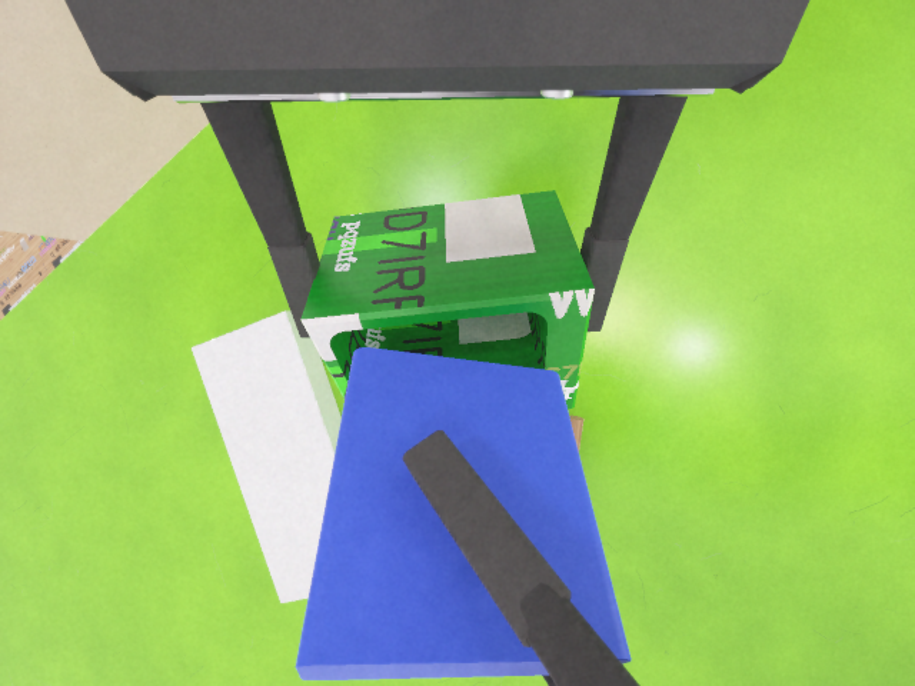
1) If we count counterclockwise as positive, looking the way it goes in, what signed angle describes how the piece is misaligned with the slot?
-20°
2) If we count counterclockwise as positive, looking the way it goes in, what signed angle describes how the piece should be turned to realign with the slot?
20°
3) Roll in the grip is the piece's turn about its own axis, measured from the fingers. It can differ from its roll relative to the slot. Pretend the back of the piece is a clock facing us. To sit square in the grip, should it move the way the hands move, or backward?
It should move backward, 23°.
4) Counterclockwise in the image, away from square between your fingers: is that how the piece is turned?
No
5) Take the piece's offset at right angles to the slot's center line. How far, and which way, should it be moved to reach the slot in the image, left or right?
3 mm left
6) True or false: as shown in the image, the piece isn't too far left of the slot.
True
